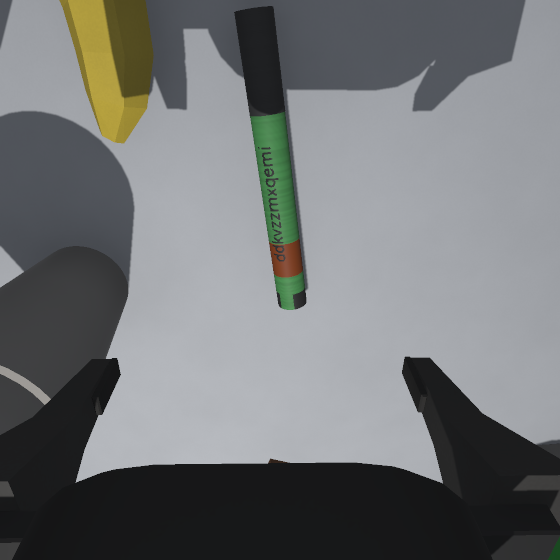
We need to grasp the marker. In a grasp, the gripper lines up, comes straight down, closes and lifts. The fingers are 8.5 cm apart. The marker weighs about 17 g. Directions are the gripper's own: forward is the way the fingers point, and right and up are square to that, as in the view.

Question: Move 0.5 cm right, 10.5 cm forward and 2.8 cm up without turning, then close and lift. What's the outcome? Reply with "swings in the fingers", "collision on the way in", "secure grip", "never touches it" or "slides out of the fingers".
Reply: secure grip

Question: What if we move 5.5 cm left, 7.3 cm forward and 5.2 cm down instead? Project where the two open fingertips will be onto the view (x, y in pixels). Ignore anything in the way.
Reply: [70, 353] and [240, 352]

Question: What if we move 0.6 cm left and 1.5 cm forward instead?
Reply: [116, 335] and [373, 334]
